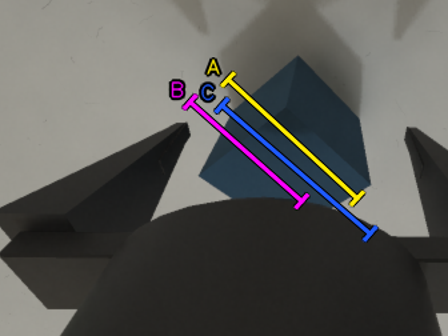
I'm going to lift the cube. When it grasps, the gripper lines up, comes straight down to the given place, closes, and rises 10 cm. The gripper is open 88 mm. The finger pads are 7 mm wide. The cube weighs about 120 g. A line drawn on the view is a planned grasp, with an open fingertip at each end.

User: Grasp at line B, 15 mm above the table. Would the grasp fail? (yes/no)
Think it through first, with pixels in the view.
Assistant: Open fingertips: (190, 101) and (301, 201)
Way in: clear.
The fingers overlap it by 36 mm from their tips.
Width at the pads: 49 mm
Once gripped, the pads press on it about 5° from head-on.
Weight: about 120 g
Center of mass: (292, 142), 35 mm horizontally from the middle of where it's gripped
The pads can hold that.
Answer: no
